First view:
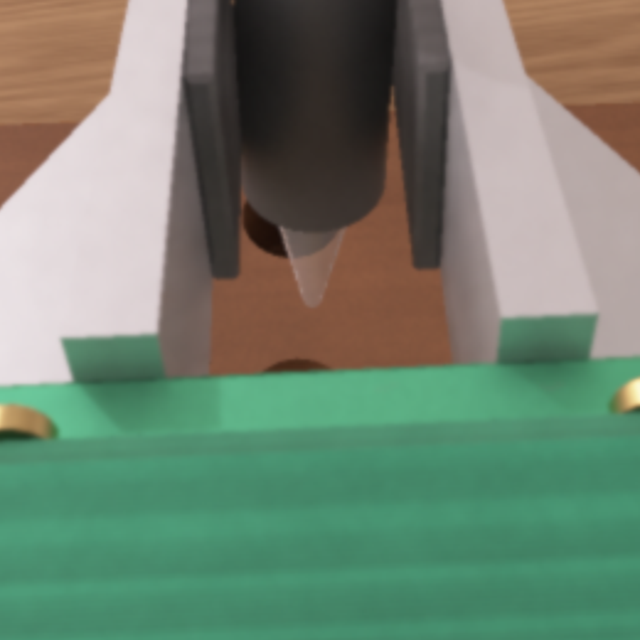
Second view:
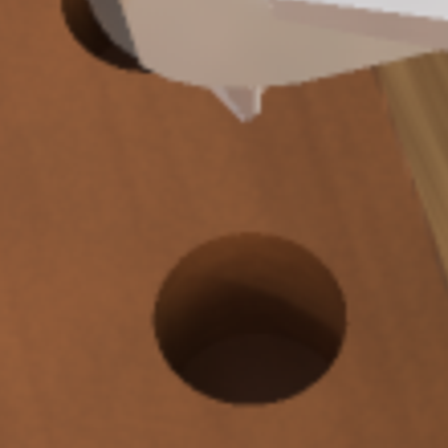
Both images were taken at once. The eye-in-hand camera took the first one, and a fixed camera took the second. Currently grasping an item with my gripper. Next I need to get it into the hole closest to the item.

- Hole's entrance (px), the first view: [298, 411]
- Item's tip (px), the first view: [312, 300]
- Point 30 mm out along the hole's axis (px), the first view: [294, 287]
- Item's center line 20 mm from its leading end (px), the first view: [313, 172]
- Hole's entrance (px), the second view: [249, 318]
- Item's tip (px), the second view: [246, 108]
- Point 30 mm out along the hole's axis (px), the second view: [234, 132]
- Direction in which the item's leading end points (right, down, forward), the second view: [0.32, 0.46, 0.83]
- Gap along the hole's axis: 29.5 mm
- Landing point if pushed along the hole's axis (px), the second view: [260, 292]
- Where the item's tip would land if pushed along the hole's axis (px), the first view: [313, 421]

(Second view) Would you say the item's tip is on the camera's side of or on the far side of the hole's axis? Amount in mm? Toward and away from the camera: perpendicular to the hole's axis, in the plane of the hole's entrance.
2.0 mm to the far side

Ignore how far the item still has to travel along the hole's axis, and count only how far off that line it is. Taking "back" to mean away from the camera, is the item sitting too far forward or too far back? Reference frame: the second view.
too far back

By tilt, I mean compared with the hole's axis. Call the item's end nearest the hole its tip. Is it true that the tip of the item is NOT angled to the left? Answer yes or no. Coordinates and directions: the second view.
yes

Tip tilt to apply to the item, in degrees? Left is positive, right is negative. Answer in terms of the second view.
+7°
